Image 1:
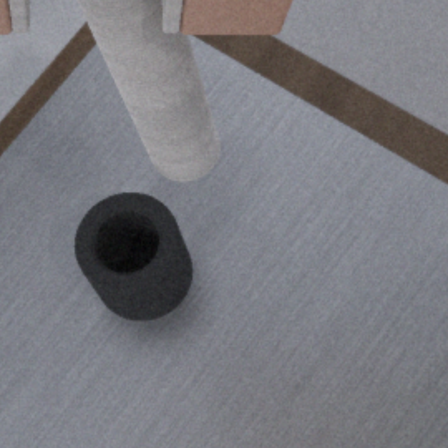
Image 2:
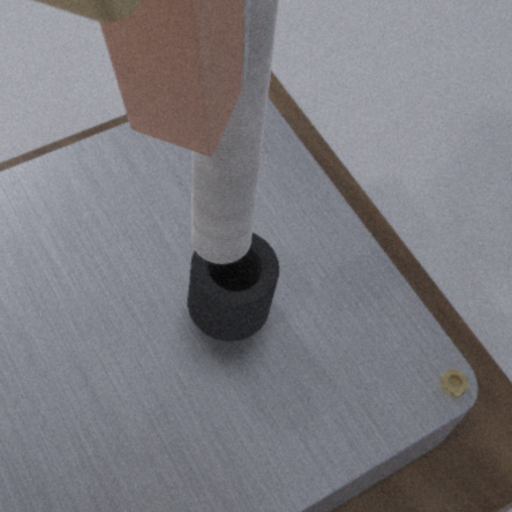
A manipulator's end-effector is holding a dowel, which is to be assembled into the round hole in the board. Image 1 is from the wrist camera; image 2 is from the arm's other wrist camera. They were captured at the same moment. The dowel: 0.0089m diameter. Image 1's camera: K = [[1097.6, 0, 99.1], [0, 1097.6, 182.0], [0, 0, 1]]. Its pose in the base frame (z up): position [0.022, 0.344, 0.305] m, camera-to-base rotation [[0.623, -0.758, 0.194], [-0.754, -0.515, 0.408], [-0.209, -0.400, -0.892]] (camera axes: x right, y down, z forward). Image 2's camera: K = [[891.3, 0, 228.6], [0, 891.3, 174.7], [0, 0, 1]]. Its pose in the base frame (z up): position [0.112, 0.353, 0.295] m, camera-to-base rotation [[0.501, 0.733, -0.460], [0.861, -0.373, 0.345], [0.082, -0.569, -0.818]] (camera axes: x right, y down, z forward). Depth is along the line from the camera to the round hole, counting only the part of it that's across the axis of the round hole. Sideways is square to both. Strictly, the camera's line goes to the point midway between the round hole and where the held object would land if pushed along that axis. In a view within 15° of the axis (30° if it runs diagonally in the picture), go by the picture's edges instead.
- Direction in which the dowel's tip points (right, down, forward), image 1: [0.22, 0.36, 0.91]
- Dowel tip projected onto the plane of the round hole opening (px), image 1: [213, 235]
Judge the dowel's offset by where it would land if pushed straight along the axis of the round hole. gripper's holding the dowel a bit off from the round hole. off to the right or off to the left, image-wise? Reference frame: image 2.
to the left
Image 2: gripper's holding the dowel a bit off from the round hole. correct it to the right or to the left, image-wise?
to the right
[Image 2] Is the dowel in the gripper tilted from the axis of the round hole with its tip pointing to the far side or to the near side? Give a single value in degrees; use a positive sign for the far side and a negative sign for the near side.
-1
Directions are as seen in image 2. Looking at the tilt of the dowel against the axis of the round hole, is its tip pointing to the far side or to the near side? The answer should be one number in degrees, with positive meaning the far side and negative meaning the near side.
-1
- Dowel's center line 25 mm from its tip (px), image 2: [227, 132]
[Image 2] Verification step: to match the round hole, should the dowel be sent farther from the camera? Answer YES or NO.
YES
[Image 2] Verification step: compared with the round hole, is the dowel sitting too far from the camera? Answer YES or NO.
NO
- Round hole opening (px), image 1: [126, 240]
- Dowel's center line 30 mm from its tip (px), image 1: [142, 35]
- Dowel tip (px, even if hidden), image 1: [185, 149]
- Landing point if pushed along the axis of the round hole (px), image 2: [208, 326]
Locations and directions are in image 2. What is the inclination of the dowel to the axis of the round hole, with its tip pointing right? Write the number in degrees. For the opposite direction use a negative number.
3
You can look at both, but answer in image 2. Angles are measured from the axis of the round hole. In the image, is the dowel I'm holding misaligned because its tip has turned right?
Yes
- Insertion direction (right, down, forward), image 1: [0.21, 0.40, 0.89]
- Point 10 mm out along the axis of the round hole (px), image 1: [113, 216]
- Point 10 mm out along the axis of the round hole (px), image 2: [240, 237]
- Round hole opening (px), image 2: [235, 265]
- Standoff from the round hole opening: 30 mm
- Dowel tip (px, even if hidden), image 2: [221, 239]
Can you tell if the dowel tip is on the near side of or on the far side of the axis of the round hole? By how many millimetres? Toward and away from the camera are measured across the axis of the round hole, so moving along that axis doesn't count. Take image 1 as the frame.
Near side, 5 mm
